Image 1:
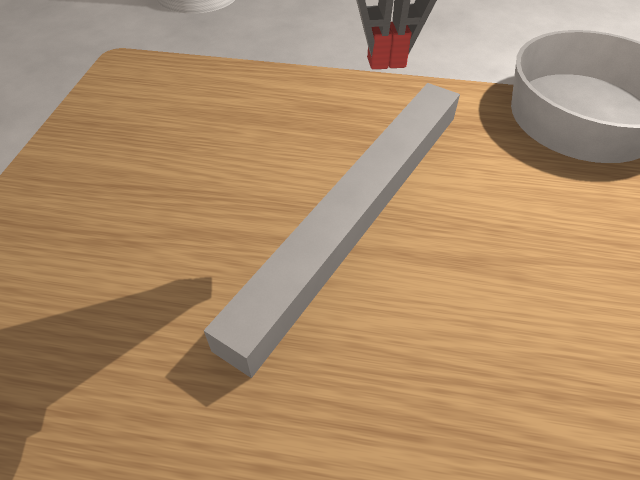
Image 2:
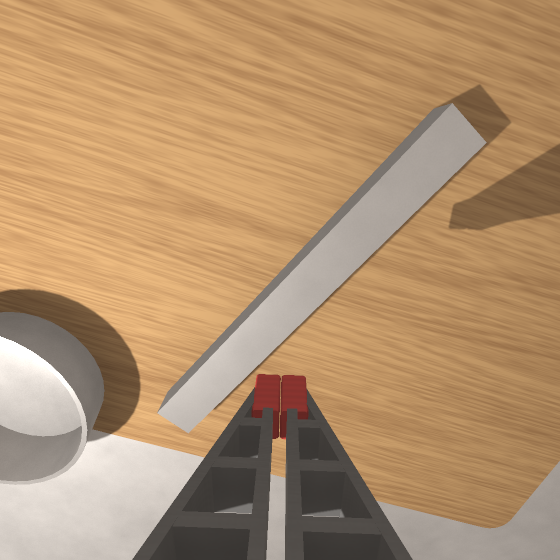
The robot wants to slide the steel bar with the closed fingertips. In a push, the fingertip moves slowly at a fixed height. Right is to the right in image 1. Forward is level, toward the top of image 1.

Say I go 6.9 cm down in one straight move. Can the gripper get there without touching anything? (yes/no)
yes
